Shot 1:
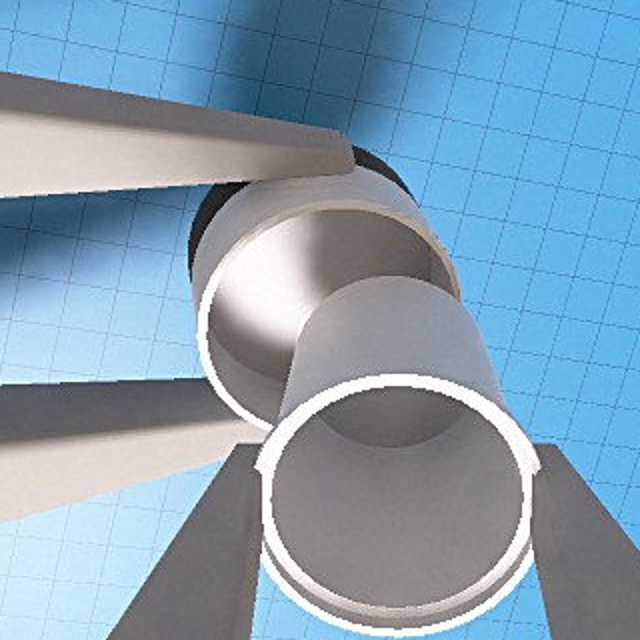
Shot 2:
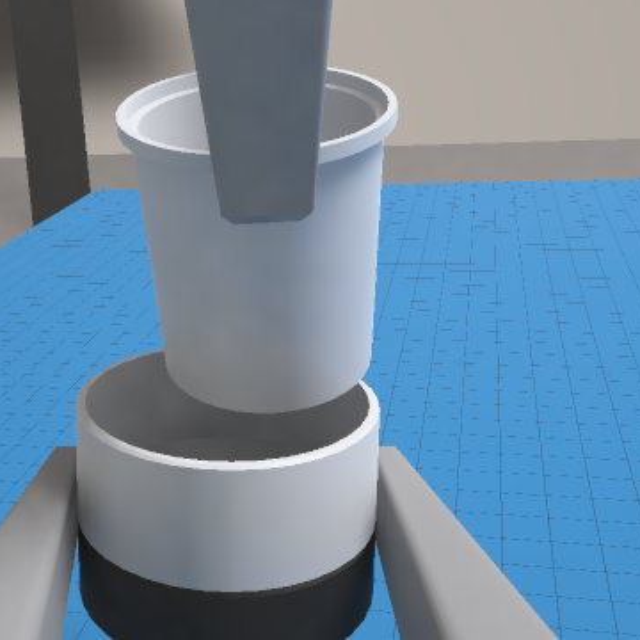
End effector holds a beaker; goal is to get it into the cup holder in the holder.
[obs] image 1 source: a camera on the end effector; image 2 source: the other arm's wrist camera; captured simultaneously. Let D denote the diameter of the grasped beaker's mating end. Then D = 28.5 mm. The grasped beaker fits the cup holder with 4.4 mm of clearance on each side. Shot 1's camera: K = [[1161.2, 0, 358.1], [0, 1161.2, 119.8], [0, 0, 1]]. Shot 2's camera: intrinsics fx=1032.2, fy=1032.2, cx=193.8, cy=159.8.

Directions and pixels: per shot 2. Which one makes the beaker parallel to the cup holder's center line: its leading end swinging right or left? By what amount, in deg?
Left, 3°

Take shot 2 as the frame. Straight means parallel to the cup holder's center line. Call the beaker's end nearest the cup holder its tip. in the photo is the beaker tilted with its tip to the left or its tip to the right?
right

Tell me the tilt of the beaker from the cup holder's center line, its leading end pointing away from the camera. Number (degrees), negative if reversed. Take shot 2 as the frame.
11

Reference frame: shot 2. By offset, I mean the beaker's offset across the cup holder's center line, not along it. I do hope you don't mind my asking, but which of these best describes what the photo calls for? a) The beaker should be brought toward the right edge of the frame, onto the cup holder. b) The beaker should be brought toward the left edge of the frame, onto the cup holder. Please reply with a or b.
b

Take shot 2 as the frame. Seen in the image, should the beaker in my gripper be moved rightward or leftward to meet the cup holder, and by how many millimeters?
Leftward, 5.5 mm

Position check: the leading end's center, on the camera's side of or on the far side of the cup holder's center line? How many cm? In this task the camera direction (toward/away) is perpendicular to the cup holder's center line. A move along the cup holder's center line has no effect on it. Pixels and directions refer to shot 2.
Far side, 0.82 cm

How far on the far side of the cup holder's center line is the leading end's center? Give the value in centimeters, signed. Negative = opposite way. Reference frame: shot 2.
0.82
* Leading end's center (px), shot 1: (390, 364)
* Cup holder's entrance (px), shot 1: (333, 325)
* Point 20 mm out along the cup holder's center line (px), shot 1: (359, 399)
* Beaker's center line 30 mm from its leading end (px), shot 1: (395, 479)
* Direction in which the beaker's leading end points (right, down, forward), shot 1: [0.00, -0.27, 0.96]
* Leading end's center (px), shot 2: (267, 352)
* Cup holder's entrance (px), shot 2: (226, 395)
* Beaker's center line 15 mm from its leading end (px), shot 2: (262, 255)
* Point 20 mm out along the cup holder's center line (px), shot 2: (227, 249)
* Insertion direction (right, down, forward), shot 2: [0.00, 0.98, 0.18]
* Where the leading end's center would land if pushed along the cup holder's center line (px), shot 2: (267, 373)
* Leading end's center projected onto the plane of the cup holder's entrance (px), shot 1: (385, 354)

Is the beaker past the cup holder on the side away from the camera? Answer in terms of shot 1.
Yes

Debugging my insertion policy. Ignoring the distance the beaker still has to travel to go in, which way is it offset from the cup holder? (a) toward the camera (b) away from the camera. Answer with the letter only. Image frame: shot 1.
b
